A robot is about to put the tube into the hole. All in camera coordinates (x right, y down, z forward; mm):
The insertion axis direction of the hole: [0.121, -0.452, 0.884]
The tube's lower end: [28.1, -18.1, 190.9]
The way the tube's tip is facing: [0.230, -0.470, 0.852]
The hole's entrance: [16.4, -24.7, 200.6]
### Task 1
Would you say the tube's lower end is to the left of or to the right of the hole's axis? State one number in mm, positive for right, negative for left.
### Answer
13.0
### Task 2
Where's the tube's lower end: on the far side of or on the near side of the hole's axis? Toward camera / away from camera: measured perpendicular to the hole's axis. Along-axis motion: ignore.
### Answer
Far side
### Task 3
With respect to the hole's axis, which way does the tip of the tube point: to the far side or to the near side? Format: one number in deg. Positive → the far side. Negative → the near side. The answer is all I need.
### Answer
-2
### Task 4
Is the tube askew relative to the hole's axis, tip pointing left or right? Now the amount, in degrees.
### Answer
6° right
